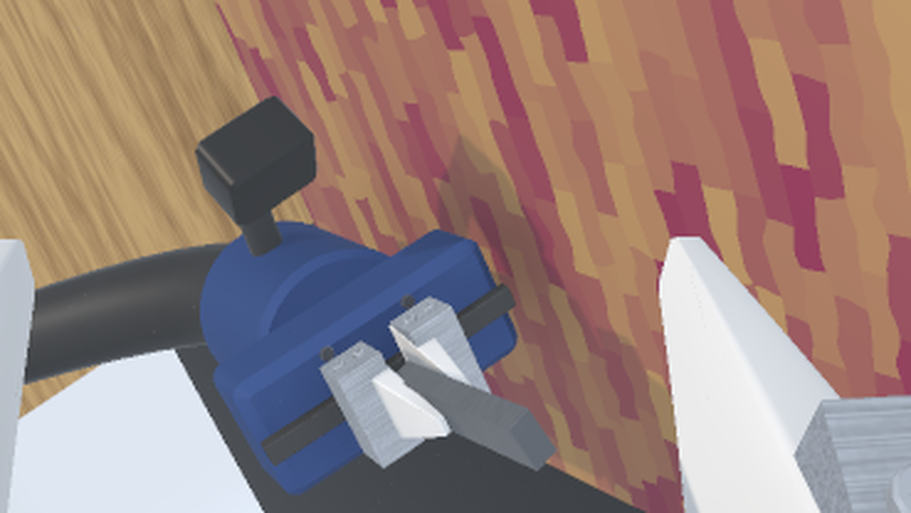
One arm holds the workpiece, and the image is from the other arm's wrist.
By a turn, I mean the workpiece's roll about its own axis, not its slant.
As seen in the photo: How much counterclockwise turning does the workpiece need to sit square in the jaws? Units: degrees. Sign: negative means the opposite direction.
-10.1
